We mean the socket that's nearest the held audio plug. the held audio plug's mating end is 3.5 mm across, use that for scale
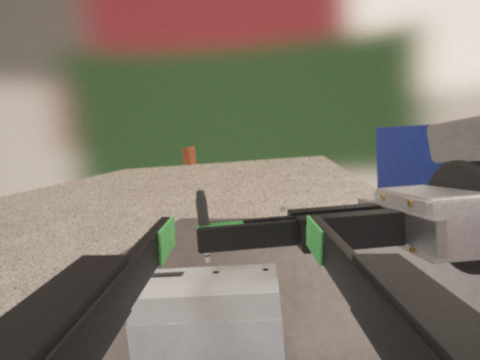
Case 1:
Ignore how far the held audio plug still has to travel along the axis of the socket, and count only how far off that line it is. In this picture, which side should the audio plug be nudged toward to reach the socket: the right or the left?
It should be nudged toward the right.

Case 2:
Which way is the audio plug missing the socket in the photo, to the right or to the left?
It's missing it to the left.

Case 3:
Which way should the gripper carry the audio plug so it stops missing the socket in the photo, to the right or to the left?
It should carry it to the right.

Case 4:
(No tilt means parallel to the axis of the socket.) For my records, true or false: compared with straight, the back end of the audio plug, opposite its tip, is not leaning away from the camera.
True

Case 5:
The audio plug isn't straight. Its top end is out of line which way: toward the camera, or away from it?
toward

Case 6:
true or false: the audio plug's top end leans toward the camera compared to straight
true
